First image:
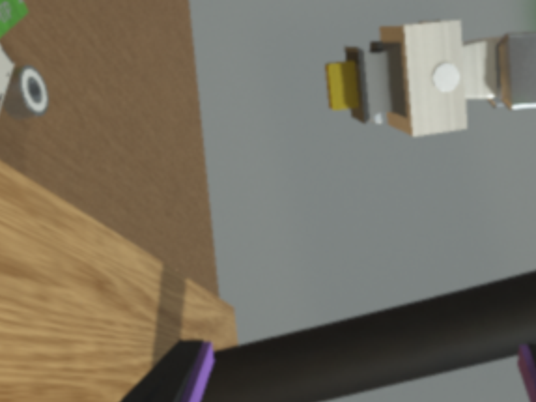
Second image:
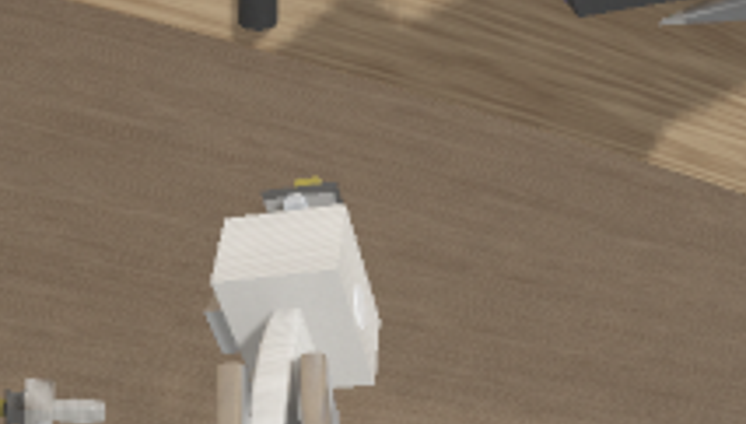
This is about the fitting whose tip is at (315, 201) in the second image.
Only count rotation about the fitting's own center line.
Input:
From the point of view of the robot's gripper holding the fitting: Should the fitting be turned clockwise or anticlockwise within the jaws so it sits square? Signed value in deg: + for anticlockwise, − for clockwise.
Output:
-6
